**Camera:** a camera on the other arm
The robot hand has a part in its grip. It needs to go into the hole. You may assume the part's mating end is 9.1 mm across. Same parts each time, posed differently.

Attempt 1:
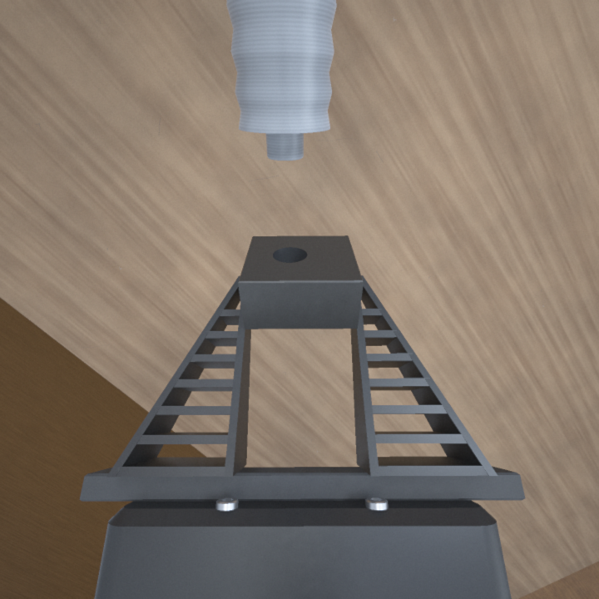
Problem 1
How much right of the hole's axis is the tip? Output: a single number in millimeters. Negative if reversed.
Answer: -1

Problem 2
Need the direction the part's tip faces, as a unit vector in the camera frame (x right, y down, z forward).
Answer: [0.00, 0.83, 0.56]

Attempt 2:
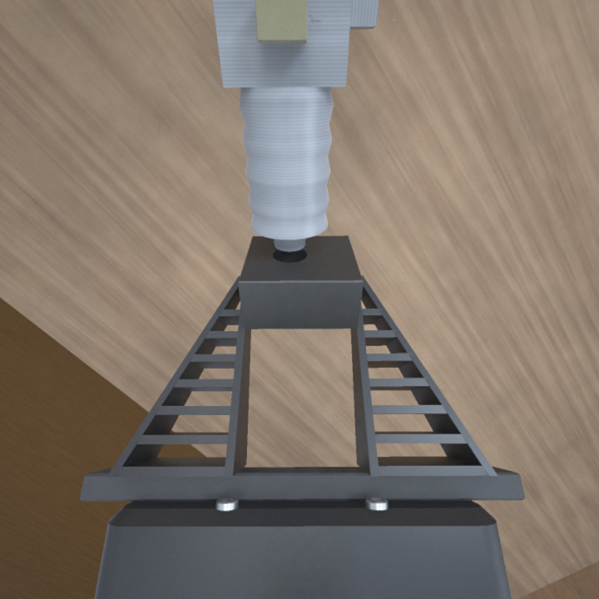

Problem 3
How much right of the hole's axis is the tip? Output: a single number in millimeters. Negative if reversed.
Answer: 0

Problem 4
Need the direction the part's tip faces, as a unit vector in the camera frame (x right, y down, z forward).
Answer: [0.01, 0.82, 0.57]

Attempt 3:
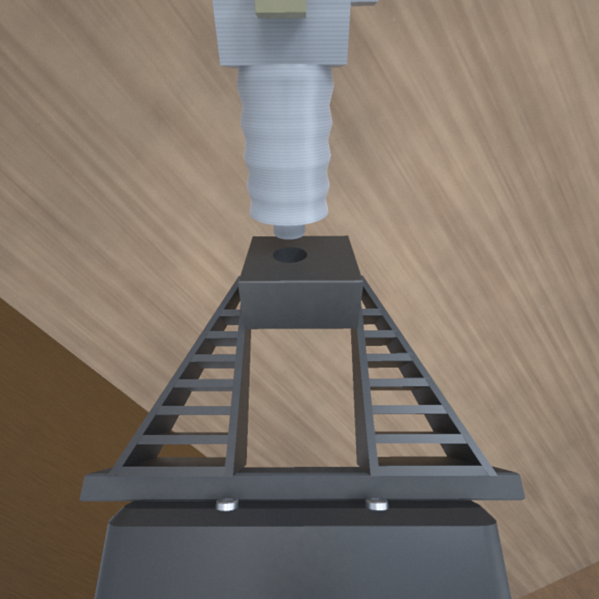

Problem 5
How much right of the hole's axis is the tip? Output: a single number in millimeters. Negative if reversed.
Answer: 0

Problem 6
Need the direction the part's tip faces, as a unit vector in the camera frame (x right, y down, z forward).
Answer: [0.01, 0.82, 0.57]

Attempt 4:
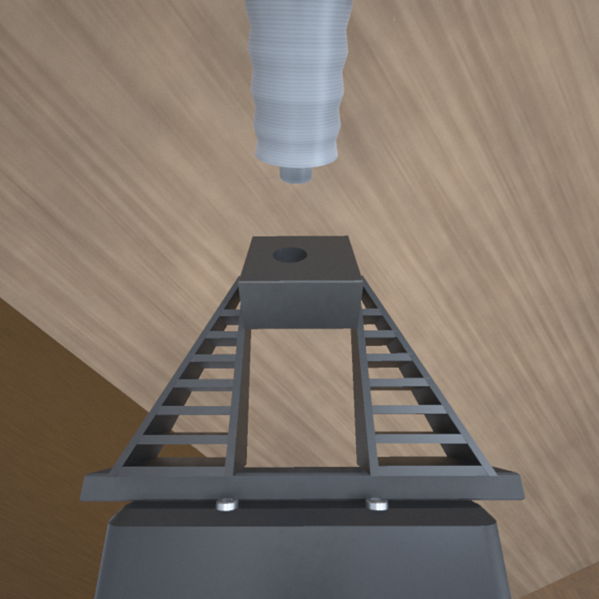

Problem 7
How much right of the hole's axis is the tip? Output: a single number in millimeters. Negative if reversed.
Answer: 2

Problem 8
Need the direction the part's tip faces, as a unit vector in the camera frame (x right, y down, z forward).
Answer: [-0.02, 0.74, 0.67]

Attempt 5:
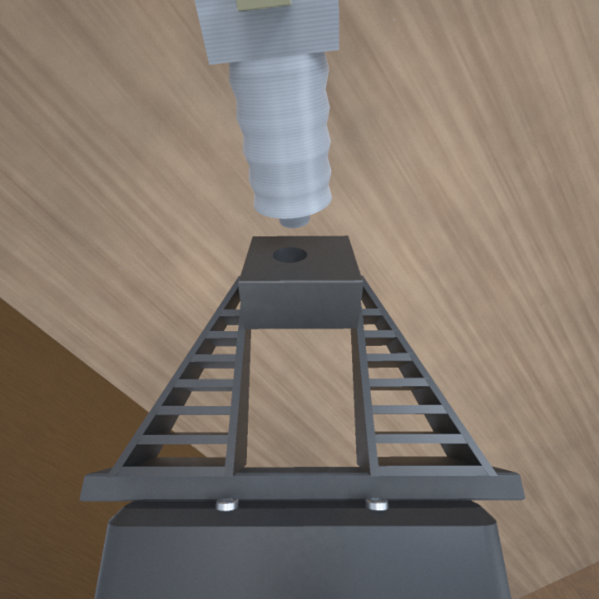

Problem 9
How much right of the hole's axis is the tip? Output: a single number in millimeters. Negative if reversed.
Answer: 2

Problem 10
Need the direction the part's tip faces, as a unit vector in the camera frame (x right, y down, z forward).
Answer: [0.09, 0.74, 0.67]

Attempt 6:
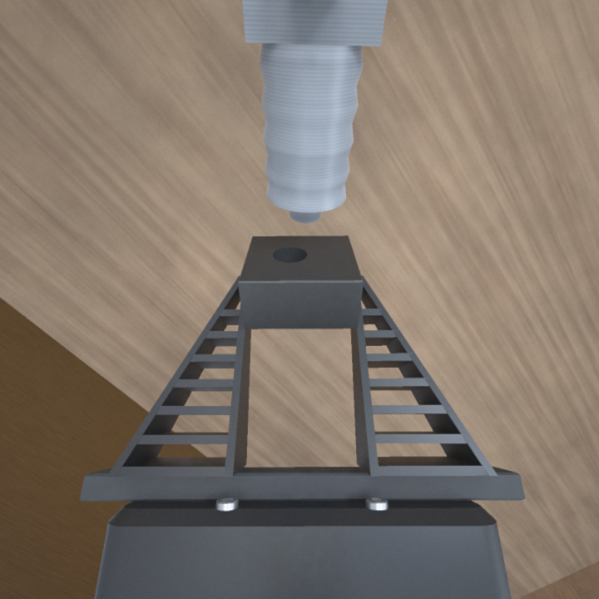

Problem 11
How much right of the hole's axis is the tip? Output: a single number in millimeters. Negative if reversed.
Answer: 5

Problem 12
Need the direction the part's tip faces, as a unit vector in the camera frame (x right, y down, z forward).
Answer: [-0.02, 0.74, 0.67]

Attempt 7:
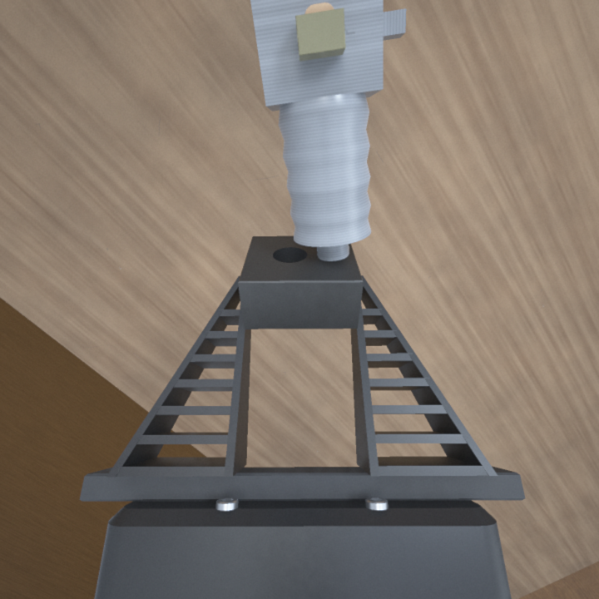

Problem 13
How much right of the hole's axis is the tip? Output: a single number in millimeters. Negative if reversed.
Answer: 13

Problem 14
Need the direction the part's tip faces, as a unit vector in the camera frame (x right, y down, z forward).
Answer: [0.12, 0.88, 0.46]

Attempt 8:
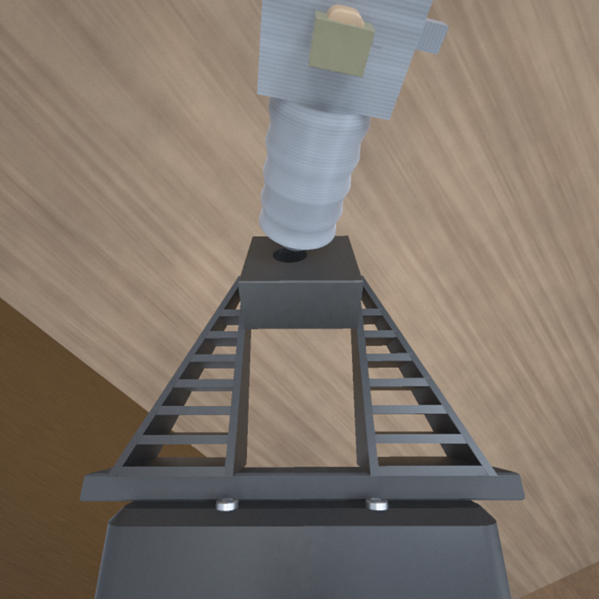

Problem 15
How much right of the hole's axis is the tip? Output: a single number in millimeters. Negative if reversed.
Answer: 1

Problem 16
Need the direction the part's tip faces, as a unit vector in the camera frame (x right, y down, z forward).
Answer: [-0.17, 0.63, 0.76]
